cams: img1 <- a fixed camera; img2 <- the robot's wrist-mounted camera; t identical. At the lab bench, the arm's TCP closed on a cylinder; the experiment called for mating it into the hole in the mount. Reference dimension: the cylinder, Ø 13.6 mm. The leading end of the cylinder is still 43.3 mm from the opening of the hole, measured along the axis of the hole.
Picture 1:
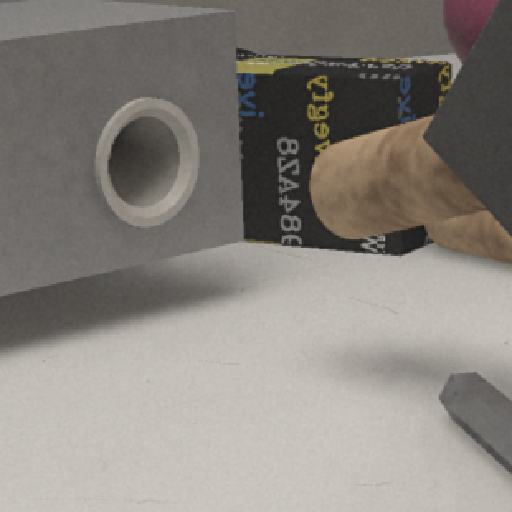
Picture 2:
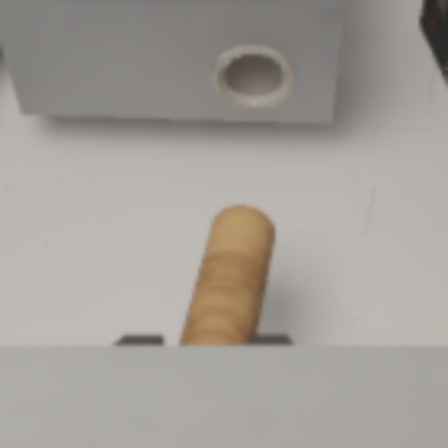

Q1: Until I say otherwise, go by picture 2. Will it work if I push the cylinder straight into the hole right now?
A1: No. Tilt the cylinder's back end 6 degrees right and 16 degrees to the far side, pivoting on its tip. Move the cylinder 0.5 mm right and 0.7 mm to the far side. Then guide it straight in.

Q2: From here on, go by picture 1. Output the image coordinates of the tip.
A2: (350, 190)

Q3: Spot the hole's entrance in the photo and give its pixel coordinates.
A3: (150, 163)

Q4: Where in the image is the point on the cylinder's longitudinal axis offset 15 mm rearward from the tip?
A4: (417, 173)

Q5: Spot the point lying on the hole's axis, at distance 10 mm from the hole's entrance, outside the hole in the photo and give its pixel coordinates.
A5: (193, 169)

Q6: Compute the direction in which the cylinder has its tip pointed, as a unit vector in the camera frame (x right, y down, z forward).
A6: [-0.57, 0.15, 0.81]

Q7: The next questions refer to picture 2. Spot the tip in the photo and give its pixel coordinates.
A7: (243, 231)

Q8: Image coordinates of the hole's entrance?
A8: (253, 80)

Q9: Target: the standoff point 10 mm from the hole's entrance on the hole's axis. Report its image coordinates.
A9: (252, 112)

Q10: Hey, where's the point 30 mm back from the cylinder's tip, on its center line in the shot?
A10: (220, 332)

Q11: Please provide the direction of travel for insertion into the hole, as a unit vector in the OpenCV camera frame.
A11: [0.04, -0.85, 0.52]

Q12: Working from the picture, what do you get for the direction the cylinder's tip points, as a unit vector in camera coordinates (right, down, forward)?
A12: [0.14, -0.67, 0.73]

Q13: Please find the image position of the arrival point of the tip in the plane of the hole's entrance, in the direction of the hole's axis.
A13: (251, 78)

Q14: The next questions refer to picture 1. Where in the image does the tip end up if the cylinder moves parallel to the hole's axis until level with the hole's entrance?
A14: (147, 159)

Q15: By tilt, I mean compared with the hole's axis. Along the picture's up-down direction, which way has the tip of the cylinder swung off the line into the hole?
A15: Downward

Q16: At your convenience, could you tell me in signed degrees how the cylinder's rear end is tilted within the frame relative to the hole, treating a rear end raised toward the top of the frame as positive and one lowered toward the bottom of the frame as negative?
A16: +14°
